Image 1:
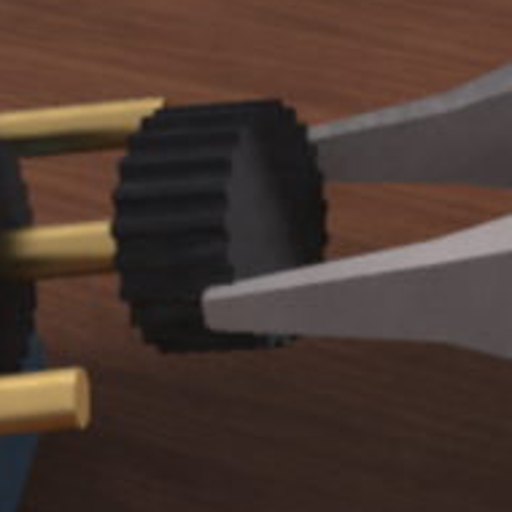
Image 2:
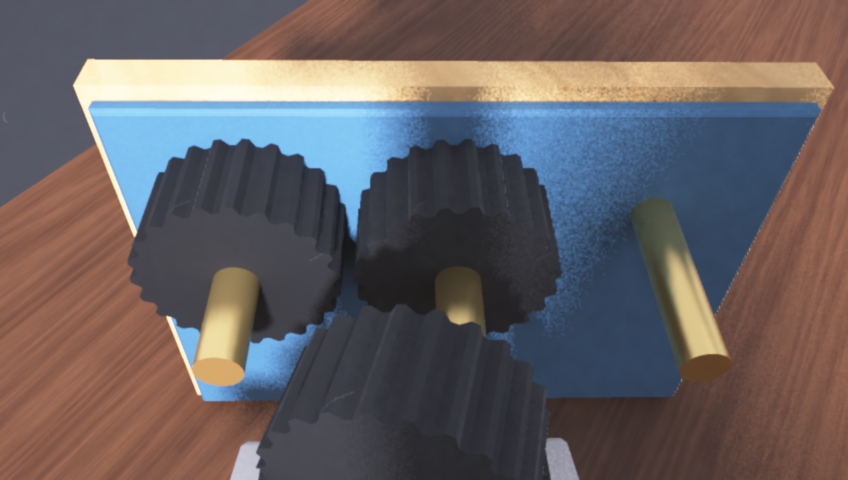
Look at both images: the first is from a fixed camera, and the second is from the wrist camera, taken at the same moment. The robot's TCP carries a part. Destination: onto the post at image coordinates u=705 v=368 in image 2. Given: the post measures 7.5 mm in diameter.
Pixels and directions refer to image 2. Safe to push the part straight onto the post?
Not yet. Swing the part's tail end 11.7° right and 9.7° away from the camera, pivoting on its leading end. Move the part 40 mm right and 17 mm away from the camera. Then slide it straight on.
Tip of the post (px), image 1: [167, 120]
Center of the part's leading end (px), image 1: [170, 229]
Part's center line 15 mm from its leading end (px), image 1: [272, 222]
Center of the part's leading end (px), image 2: [421, 395]
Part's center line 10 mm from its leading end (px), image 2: [403, 459]
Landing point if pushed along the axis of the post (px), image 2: [420, 348]
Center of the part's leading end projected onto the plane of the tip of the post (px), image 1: [114, 235]
